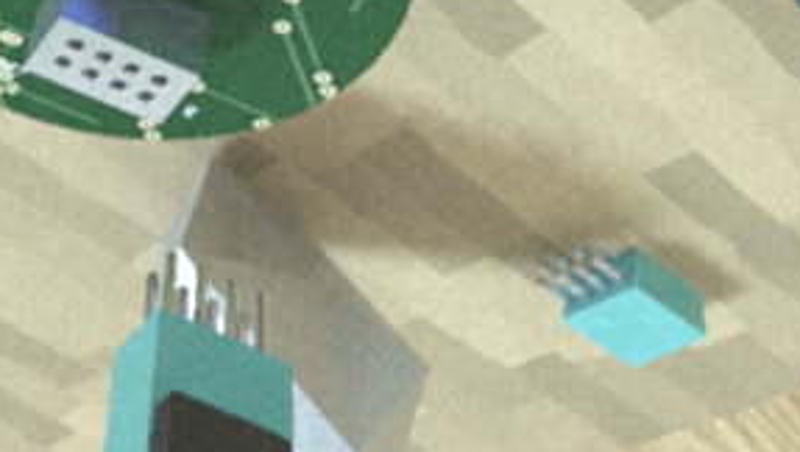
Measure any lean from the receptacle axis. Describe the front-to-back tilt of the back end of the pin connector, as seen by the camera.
Leaning toward the camera

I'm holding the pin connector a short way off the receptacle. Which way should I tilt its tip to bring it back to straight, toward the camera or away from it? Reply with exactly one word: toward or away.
toward

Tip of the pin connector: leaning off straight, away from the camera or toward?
Away

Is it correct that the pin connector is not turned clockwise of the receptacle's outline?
No

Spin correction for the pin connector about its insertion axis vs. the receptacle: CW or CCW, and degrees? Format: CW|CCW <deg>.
CCW 4

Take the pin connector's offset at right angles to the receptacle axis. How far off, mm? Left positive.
-13.8 mm

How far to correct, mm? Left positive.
13.8 mm

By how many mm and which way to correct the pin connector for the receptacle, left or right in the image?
13.8 mm left

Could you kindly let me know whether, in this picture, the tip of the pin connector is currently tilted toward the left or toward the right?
The tip is tilted toward the left.

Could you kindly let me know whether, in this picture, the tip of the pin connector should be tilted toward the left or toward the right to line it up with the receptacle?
The tip should be tilted toward the right.

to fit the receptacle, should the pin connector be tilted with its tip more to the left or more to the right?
right
